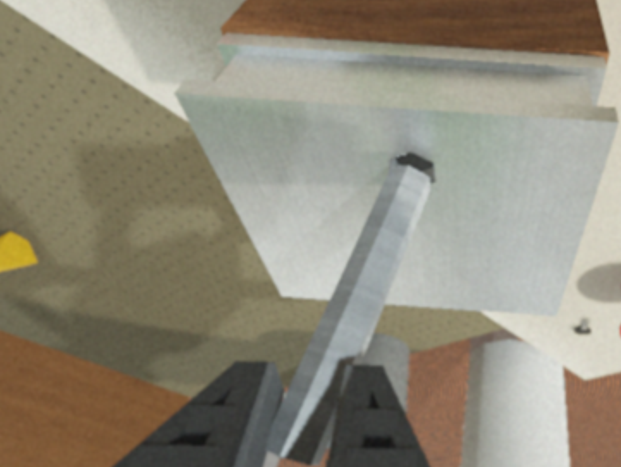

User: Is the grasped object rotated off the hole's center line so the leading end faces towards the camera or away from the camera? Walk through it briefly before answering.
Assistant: If it were straight, the grasped object would be seen about 47° from end-on
It's seen about 63° from end-on
Its tail end leans 63 - 47 = 16° away from the camera, so its leading end points towards the camera
Answer: towards
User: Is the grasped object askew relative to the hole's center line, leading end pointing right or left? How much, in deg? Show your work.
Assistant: Leading end at (411, 177)
50 mm back along its center line: (291, 456)
If it were straight, that would be at (345, 462)
The difference has a component of 59.9 px left
At about 7.55 px/mm, that's 59.9 / 7.55 = 7.9 mm
Its tail end leans asin(7.9 / 50) = 9° that way, so its leading end points right
Answer: right, 9 degrees
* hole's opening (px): (412, 171)
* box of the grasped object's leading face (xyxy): [391, 165, 430, 188]
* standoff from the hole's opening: 1.8 mm
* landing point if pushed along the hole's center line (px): (412, 170)
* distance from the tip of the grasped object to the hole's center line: 0.2 mm
